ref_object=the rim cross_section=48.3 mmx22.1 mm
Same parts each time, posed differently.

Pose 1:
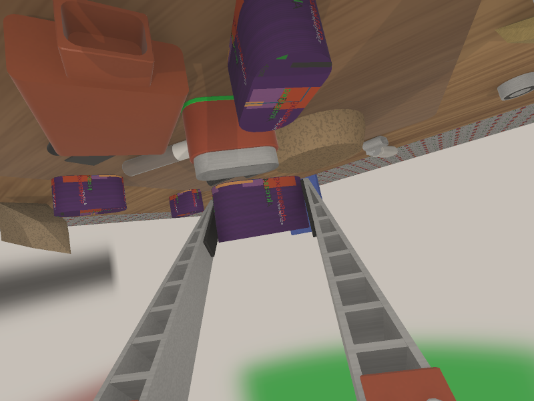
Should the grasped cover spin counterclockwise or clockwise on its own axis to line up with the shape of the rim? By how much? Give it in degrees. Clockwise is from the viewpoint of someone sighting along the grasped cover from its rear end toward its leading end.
Counterclockwise, 4°
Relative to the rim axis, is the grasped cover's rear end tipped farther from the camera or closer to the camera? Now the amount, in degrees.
0°
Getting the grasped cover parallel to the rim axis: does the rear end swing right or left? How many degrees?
Right, 2°
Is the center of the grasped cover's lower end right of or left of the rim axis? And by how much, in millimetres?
Right, 9.0 mm
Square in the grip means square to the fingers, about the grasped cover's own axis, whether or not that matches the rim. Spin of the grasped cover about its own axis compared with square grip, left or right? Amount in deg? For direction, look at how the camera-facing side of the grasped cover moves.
Right, 28°
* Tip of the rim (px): (238, 172)
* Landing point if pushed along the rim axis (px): (254, 170)

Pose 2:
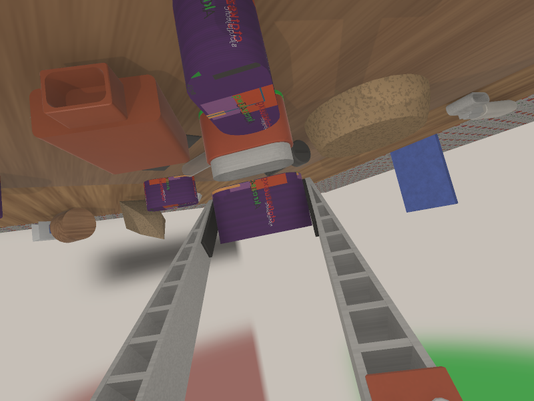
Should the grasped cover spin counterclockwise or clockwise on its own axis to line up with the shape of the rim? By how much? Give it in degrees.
0°
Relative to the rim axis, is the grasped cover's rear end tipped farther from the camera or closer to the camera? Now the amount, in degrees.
0°
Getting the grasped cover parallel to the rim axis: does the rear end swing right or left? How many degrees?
0°
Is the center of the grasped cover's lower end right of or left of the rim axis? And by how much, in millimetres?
0.0 mm
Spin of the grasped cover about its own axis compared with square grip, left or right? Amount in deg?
0°
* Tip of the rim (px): (253, 171)
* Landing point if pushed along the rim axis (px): (253, 171)

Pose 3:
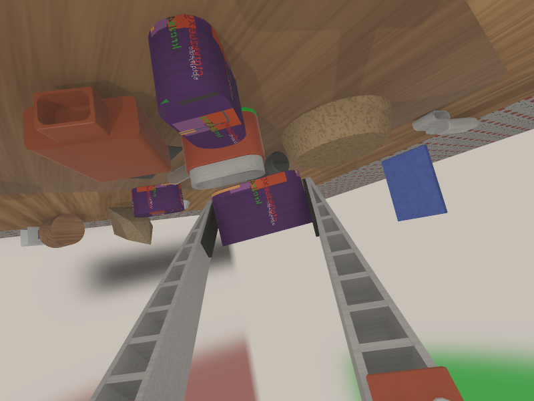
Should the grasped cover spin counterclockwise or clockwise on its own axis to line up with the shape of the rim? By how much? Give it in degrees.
0°
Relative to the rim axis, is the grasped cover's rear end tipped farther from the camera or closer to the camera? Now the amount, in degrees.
Farther, 1°
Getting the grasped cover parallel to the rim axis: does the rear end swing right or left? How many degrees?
Left, 4°
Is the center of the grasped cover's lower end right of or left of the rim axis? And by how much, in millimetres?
Right, 15.3 mm
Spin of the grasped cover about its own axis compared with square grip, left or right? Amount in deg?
Right, 2°
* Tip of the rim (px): (228, 180)
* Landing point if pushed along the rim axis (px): (251, 169)

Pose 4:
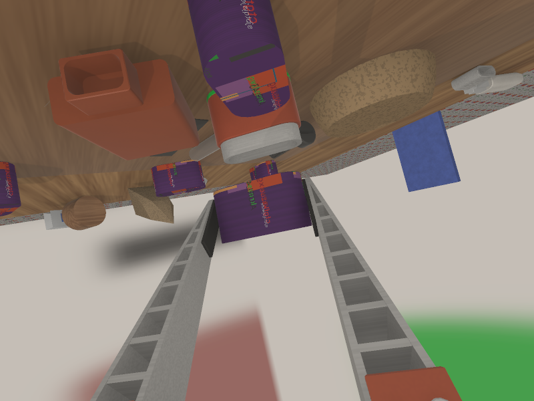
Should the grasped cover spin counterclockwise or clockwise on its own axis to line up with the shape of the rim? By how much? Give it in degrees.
Clockwise, 8°
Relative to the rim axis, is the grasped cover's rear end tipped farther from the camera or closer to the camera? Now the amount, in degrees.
Closer, 3°
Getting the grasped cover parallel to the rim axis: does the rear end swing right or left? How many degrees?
Right, 2°
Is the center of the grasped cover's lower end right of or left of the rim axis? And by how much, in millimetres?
Left, 8.1 mm
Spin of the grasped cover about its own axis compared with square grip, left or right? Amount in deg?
Left, 9°
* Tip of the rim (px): (262, 152)
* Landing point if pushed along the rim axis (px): (249, 154)
